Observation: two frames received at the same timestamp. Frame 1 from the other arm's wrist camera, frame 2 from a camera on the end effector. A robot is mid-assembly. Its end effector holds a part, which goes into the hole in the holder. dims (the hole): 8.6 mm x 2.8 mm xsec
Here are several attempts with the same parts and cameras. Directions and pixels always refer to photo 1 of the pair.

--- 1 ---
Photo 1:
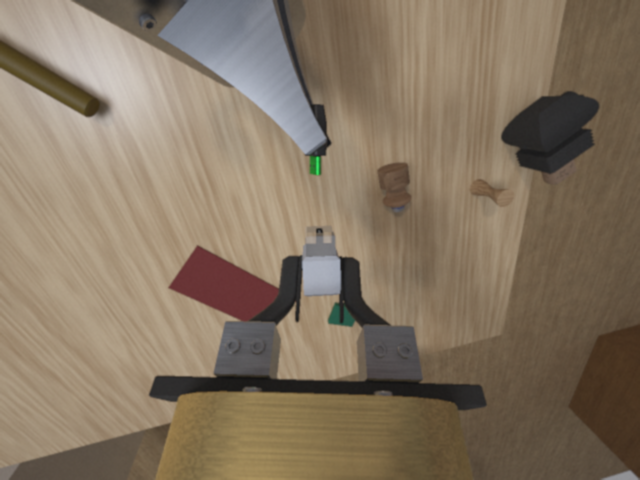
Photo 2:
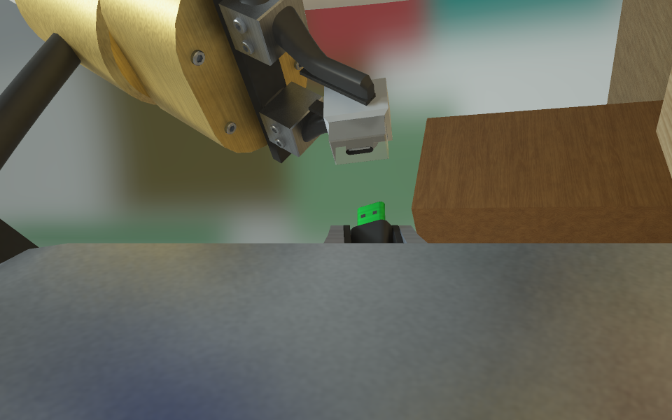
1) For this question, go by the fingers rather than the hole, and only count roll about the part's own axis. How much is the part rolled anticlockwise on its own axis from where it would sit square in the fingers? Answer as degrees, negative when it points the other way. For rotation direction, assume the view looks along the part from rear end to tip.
32
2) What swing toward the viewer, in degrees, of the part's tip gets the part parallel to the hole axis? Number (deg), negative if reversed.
2
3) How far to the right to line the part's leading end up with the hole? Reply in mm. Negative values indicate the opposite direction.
1
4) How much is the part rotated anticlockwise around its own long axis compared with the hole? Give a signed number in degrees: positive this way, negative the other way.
21
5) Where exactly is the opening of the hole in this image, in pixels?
(319, 230)
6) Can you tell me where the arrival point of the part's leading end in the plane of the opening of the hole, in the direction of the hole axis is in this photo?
(316, 228)

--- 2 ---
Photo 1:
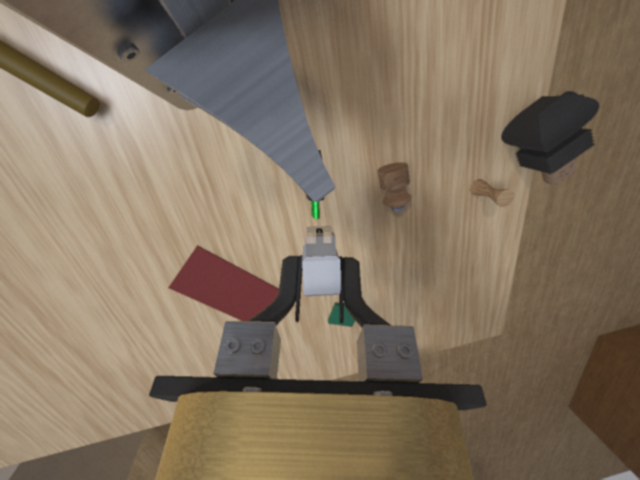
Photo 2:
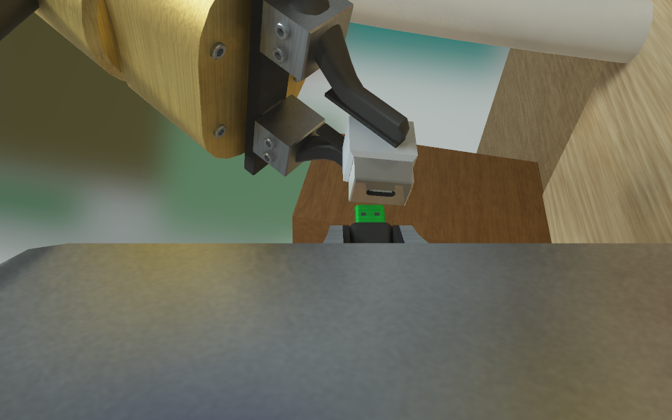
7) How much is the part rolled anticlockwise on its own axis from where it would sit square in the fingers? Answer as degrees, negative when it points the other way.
0
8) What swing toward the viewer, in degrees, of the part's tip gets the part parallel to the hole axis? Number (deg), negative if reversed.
0
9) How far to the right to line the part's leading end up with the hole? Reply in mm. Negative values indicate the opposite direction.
1
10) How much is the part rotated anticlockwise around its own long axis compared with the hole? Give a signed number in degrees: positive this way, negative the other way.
7
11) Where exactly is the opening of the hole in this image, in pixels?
(319, 230)
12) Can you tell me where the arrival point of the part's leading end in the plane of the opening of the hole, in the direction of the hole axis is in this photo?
(315, 233)
